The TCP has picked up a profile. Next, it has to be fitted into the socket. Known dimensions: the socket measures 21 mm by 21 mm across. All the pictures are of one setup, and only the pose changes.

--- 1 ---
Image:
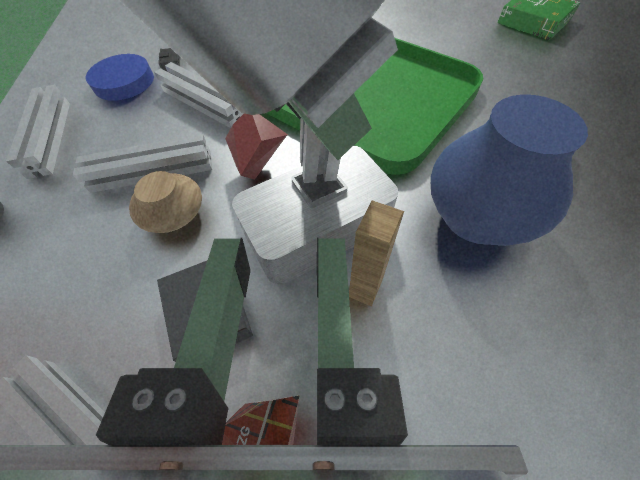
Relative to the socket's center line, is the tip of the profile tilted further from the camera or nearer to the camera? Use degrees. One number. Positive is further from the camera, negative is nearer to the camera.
+4
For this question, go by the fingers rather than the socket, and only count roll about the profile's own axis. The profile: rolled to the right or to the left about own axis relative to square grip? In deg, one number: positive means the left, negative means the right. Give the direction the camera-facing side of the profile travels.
+22
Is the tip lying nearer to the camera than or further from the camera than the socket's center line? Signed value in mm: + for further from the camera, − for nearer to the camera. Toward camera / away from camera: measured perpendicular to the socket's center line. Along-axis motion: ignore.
+5.0
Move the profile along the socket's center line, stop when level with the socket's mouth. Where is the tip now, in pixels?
(318, 176)

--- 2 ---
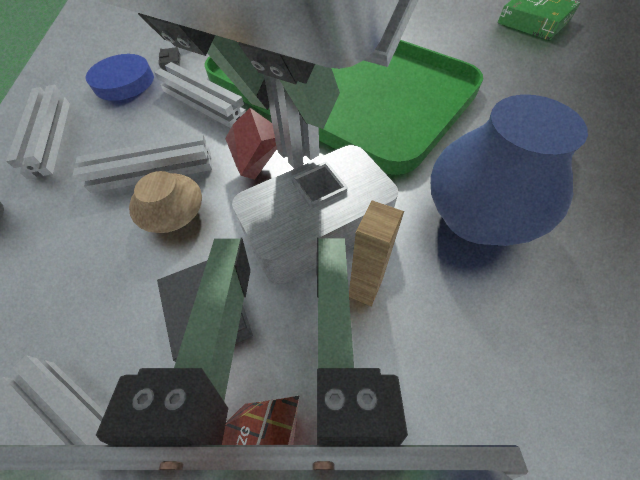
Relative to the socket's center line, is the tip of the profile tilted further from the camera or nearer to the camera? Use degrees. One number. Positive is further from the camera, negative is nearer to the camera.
0
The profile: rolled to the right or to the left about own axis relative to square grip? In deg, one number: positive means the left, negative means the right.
+24
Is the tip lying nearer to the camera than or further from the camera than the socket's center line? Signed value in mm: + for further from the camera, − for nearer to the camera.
+24.8
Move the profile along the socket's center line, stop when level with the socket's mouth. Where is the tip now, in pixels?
(298, 155)

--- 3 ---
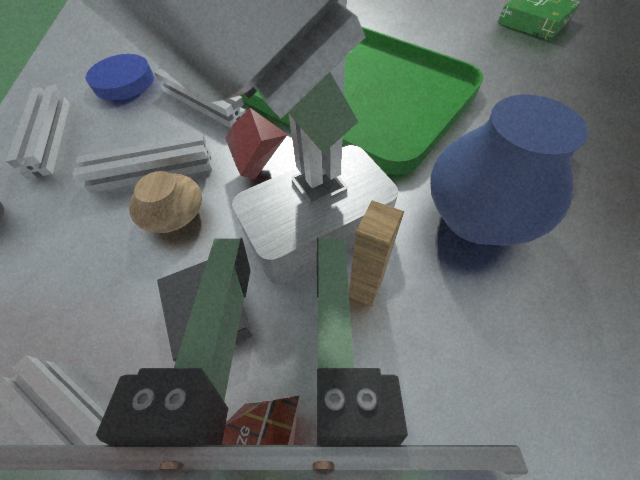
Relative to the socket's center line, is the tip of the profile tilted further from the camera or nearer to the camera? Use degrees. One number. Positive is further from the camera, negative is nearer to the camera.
0
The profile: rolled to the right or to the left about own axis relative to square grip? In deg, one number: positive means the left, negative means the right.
0
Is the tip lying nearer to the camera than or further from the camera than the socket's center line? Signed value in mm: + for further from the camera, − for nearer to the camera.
0.0
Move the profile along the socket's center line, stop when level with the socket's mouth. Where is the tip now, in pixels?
(318, 182)

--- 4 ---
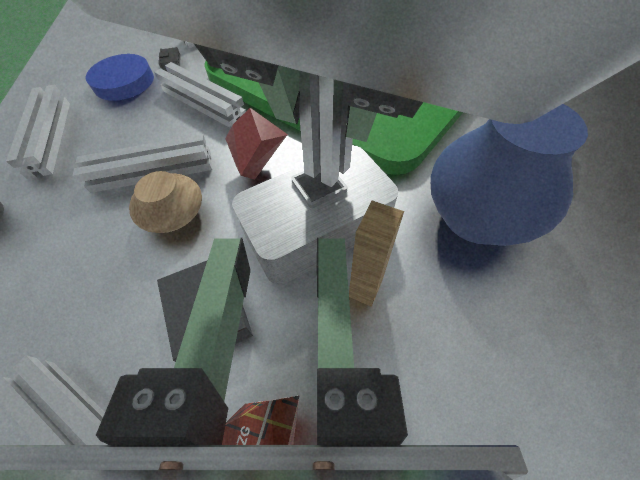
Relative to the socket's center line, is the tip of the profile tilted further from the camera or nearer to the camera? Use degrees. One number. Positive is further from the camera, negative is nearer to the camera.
-2
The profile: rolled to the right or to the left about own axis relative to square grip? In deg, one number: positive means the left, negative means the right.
+22
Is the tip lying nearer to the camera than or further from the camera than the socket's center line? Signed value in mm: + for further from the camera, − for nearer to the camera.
+0.8
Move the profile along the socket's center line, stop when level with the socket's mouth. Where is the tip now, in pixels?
(327, 180)

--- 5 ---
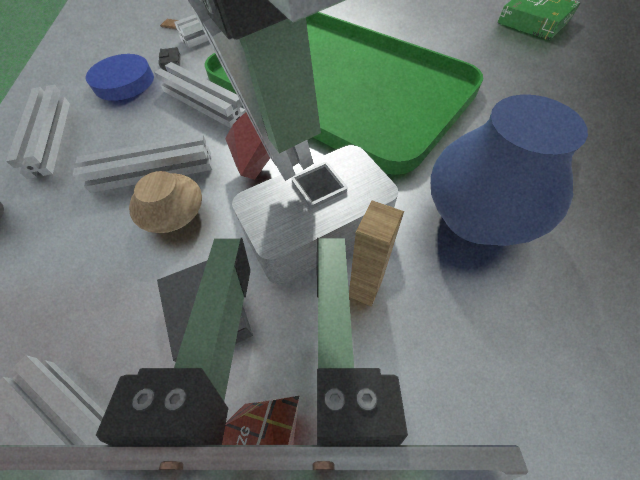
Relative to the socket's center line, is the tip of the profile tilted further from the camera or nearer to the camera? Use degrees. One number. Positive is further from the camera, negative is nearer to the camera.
+14
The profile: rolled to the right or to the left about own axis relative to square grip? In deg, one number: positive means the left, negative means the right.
+1
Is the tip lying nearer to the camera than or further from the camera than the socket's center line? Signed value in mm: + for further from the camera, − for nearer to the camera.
+6.9
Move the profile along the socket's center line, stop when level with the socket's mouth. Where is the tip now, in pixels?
(293, 176)

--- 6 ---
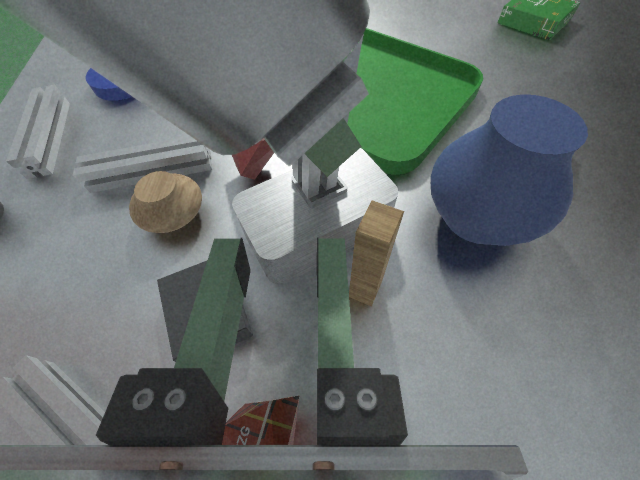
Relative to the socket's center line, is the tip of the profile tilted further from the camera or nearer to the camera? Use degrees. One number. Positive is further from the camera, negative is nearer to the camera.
+8
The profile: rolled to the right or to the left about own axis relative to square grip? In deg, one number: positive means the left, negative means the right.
0
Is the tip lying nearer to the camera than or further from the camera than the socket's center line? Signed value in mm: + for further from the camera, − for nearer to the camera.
+0.3
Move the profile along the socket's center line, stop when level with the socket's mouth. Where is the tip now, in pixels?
(314, 182)

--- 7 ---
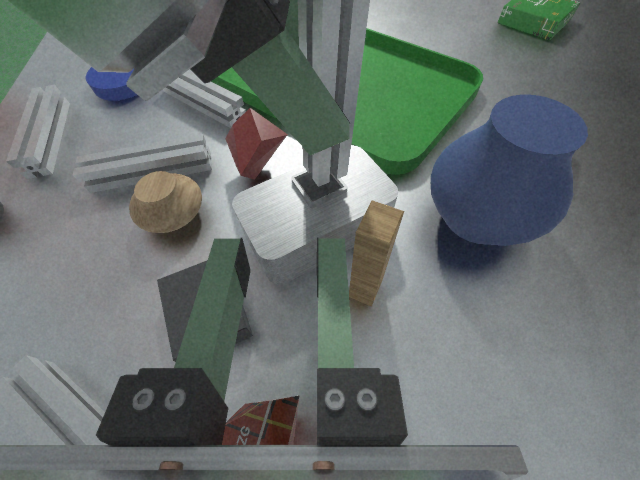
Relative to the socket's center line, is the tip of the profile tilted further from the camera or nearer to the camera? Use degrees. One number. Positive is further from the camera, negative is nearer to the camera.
-2
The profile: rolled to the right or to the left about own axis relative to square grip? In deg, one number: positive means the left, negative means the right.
-32
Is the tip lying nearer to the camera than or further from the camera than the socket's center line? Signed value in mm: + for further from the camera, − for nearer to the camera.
+2.2
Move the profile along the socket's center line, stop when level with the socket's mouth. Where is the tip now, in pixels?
(325, 179)
